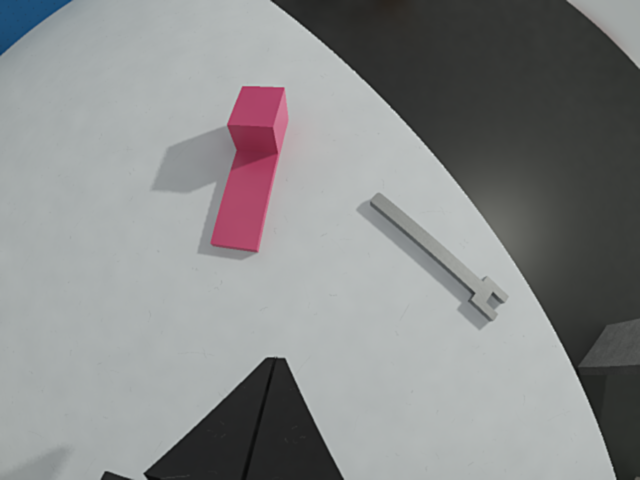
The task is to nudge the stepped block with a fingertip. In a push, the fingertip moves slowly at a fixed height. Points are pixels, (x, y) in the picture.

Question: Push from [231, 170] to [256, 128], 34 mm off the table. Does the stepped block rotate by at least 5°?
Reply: No.

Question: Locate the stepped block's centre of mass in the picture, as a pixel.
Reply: [256, 139]
